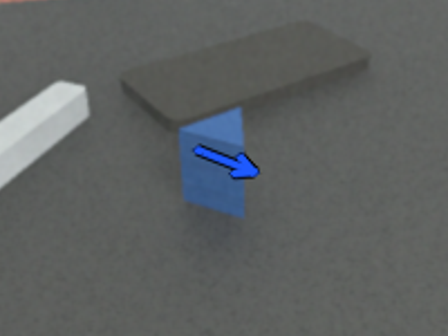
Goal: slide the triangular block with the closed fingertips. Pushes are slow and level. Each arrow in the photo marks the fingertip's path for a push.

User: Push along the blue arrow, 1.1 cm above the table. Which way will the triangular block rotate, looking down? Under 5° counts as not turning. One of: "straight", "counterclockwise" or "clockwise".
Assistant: clockwise
